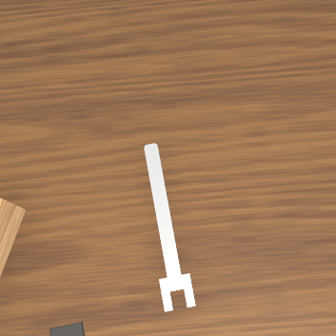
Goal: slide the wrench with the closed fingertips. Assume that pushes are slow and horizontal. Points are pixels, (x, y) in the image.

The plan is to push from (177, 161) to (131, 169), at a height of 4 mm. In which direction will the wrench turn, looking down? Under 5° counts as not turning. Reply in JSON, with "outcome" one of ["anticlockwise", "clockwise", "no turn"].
{"outcome": "anticlockwise"}
